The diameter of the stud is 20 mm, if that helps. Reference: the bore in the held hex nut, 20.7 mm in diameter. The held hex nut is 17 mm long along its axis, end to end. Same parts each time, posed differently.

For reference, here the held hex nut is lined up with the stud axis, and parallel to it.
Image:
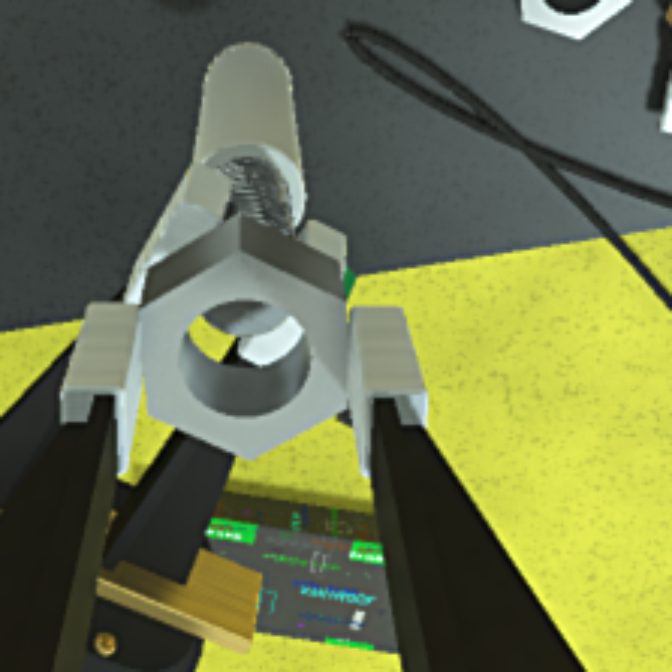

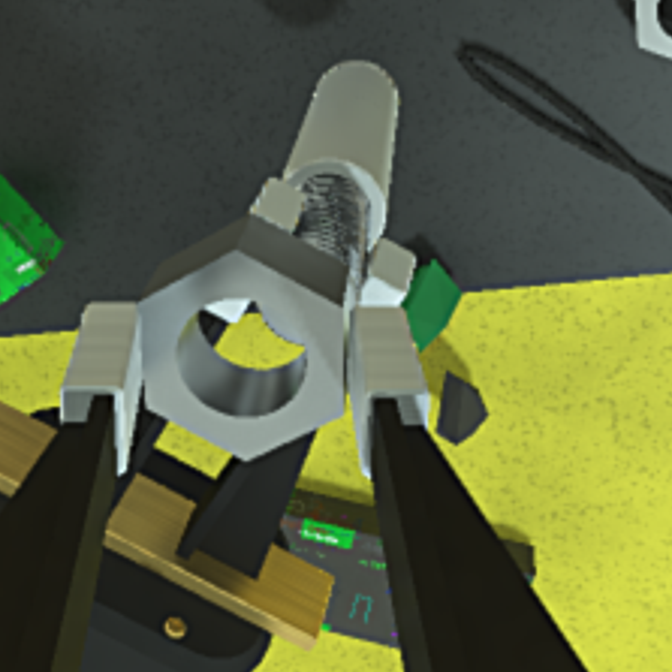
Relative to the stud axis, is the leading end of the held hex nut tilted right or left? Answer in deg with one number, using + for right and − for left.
0.2

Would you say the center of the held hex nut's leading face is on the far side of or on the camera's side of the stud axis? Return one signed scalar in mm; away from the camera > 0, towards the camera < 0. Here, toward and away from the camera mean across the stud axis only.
-4.4

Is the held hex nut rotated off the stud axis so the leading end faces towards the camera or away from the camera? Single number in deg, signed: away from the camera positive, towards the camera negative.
0.1

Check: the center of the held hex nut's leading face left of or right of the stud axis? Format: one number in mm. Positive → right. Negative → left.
-8.2
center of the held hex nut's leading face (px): (256, 314)

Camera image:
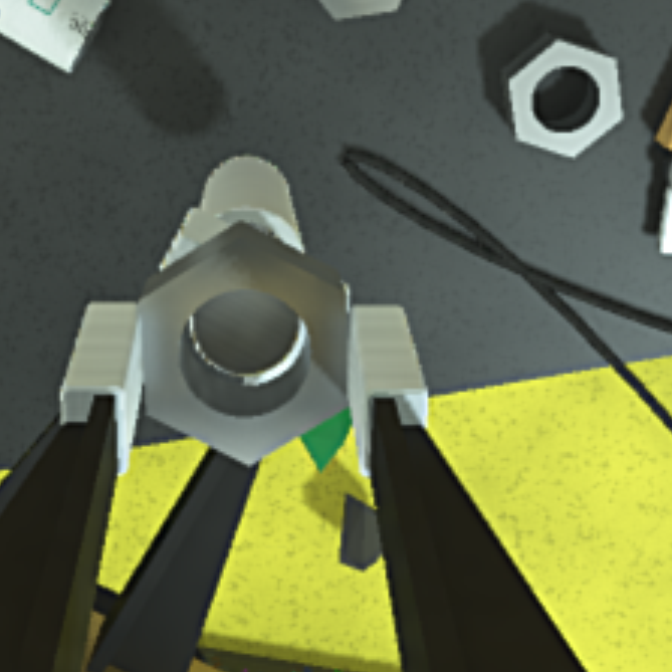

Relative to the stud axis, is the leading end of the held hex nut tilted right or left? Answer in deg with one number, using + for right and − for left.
0.1

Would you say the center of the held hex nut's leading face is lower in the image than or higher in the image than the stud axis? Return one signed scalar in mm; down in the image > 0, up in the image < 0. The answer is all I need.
0.0

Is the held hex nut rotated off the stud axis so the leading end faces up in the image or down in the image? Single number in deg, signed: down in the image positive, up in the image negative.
0.1

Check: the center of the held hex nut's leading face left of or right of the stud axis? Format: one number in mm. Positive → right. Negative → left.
0.0
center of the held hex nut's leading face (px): (245, 326)

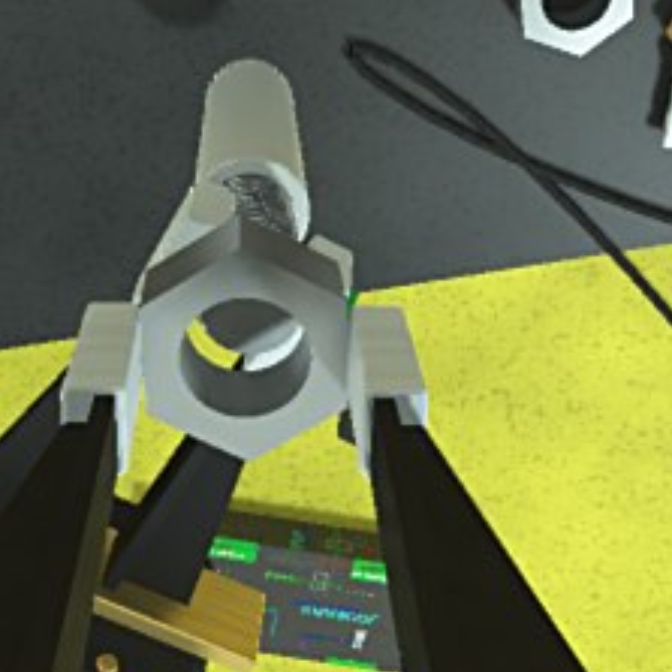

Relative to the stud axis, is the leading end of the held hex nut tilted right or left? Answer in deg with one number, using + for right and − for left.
-0.2

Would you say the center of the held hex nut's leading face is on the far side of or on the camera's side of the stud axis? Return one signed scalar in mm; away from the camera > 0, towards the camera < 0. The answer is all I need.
-1.4

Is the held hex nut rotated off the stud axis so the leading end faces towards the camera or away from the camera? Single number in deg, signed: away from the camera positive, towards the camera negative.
1.1

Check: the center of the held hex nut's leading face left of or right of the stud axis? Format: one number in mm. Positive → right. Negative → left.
-1.1
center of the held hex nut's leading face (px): (244, 315)
